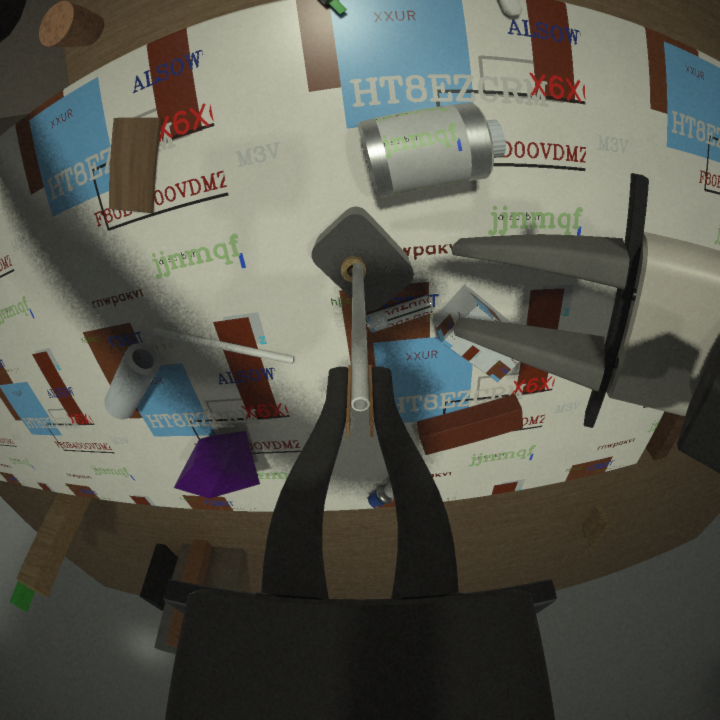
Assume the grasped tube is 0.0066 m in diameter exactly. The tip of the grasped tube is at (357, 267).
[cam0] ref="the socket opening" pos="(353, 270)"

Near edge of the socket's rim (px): (353, 264)
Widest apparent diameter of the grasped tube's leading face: 10 px
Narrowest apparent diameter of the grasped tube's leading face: 9 px
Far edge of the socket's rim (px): (353, 276)
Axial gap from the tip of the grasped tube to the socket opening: 0 mm
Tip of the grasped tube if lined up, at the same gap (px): (353, 270)
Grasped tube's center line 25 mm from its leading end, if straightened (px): (357, 282)
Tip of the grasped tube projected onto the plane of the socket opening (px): (357, 267)

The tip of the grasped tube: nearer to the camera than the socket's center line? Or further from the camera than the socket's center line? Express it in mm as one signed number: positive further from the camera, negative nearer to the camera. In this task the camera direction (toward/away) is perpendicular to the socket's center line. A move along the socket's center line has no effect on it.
-3

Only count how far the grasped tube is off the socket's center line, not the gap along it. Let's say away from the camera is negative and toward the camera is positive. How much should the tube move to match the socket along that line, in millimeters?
-3 mm

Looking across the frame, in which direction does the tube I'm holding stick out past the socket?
To the right.
